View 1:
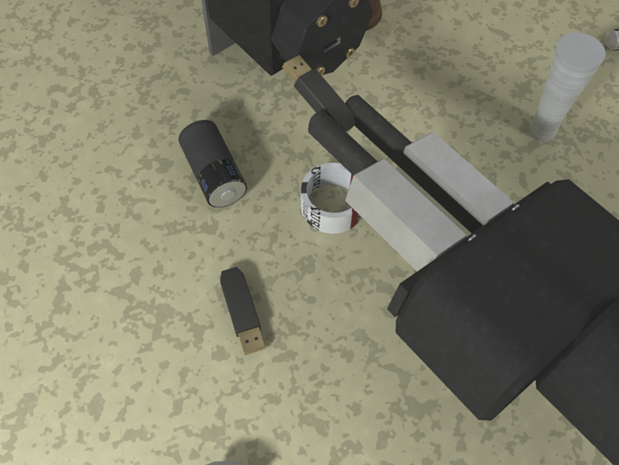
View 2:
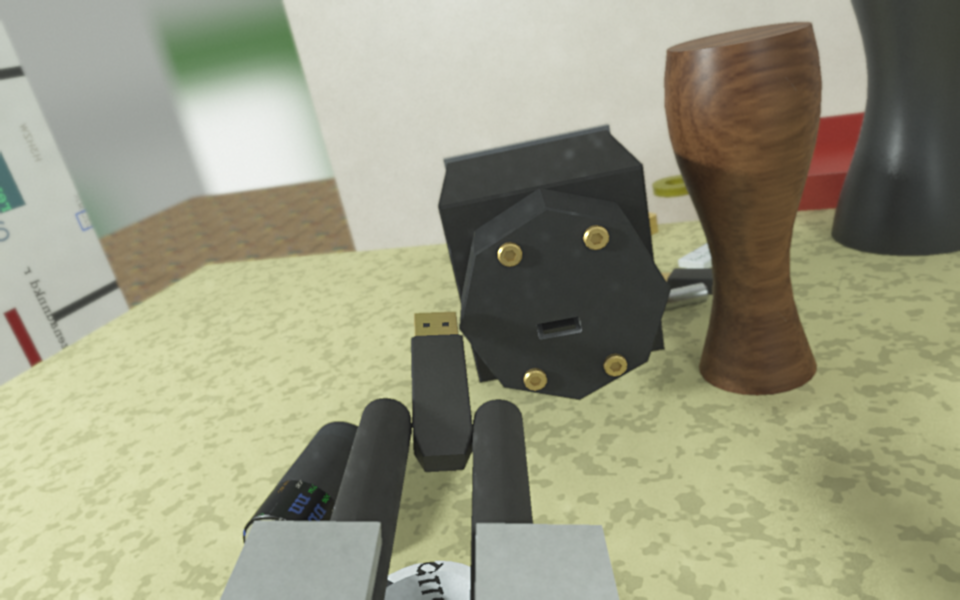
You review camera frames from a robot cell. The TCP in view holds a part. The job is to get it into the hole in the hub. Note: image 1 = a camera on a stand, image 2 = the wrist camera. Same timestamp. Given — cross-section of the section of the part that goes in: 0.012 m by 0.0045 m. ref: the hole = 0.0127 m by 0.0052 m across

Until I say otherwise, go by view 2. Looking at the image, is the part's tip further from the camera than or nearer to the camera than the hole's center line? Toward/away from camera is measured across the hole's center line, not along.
nearer
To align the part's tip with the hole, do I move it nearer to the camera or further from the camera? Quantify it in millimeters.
7 mm further
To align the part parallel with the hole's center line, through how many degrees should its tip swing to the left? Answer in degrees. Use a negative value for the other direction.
-4
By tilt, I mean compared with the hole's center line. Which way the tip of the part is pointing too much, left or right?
It points too much to the left.
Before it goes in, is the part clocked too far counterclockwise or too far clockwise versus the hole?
clockwise
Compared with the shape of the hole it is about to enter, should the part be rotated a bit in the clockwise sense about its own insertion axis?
No
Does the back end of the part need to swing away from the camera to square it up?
No
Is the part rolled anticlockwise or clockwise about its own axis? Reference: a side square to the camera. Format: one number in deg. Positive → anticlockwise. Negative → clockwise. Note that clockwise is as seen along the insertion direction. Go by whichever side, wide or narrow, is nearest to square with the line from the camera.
-2
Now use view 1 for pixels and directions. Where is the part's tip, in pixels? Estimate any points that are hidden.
[290, 60]
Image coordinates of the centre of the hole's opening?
[332, 44]
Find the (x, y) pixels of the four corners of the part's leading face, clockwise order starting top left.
[284, 62], [299, 54], [296, 59], [281, 67]
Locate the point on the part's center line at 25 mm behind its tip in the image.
[318, 94]
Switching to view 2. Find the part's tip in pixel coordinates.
[435, 317]
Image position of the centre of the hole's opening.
[559, 328]
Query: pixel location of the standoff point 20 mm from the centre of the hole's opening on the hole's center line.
[567, 360]
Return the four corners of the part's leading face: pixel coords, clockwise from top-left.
[413, 312], [456, 310], [456, 322], [414, 324]
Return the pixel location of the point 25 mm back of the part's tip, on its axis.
[439, 380]
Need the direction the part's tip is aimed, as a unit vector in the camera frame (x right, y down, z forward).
[-0.09, -0.63, 0.77]
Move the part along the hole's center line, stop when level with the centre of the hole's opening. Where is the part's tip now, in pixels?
[435, 313]
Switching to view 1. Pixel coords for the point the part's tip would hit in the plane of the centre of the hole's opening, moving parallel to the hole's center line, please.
[287, 58]
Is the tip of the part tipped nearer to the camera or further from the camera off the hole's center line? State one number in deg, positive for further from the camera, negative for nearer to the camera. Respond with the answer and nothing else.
-16
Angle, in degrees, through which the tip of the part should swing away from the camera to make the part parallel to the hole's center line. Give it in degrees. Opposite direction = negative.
16
